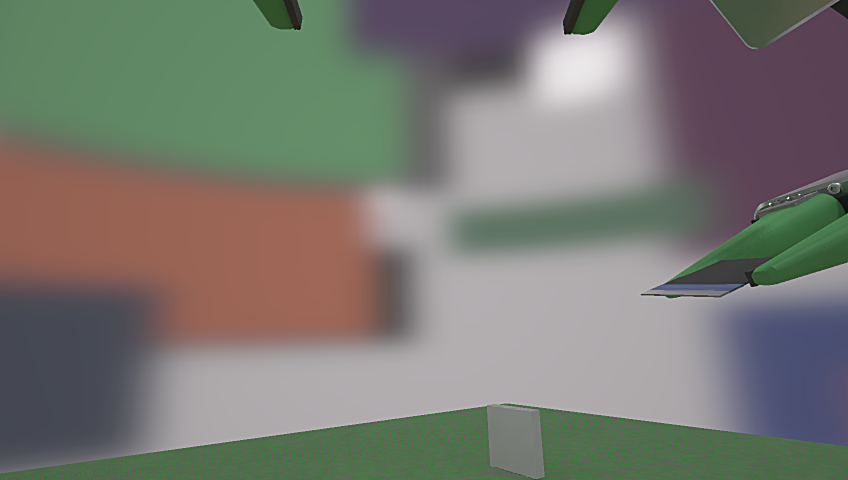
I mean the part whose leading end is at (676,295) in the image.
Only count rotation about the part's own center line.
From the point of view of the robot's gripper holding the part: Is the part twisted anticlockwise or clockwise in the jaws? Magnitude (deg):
anticlockwise, 8°
